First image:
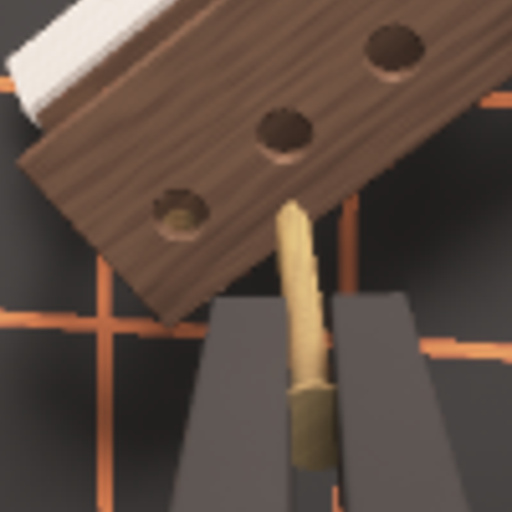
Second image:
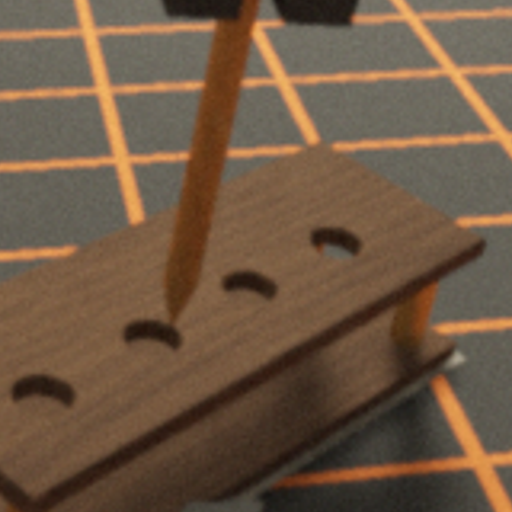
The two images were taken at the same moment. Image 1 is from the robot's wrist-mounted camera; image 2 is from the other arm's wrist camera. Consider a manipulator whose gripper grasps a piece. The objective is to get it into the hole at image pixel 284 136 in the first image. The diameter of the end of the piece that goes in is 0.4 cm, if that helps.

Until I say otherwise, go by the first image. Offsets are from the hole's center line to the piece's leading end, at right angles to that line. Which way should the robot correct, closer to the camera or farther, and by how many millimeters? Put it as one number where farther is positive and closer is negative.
-6.4 mm

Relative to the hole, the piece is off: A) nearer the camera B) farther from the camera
B

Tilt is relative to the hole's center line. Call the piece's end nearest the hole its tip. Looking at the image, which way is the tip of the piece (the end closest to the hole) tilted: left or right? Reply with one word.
left

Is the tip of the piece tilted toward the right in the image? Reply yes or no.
no

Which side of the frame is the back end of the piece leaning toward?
Right
